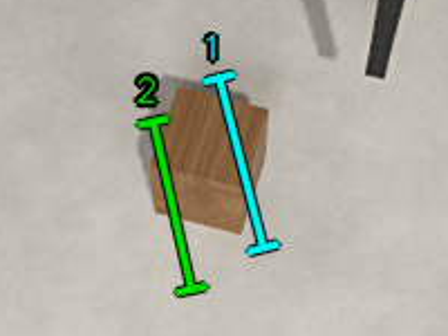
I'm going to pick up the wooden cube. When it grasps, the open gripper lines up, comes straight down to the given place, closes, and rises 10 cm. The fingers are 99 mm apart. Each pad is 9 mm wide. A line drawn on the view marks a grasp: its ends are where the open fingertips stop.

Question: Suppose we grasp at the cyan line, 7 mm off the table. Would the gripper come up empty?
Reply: Yes
